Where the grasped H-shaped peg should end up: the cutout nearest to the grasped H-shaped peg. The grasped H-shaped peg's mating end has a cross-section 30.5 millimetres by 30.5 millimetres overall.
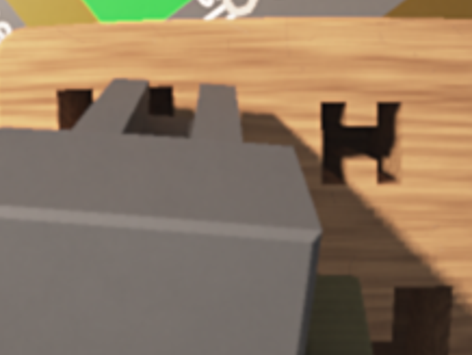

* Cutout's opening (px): (116, 146)
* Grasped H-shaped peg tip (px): (171, 140)
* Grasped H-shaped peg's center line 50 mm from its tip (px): (156, 198)
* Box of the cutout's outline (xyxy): [57, 86, 176, 204]
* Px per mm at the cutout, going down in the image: 3.7
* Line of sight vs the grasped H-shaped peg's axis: 13°
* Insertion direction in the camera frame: [0.18, -0.18, 0.97]
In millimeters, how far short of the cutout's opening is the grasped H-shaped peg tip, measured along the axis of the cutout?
Can't tell exactly from nearly end-on: about 0 to 20 mm. A side view would help.
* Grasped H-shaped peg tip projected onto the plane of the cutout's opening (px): (174, 138)
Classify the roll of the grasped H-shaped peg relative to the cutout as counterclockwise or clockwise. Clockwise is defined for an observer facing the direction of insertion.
Clockwise
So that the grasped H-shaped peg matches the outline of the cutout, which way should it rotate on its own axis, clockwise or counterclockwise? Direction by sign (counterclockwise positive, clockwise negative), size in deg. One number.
5
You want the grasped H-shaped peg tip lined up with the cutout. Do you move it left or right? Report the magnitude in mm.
Left, 15.4 mm
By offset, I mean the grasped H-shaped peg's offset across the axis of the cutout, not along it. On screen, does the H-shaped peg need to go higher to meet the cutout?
No
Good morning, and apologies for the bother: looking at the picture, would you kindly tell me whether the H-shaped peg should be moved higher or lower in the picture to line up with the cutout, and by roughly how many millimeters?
Lower, by 2.3 mm
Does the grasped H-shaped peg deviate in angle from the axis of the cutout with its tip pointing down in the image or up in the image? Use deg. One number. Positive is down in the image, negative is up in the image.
-10
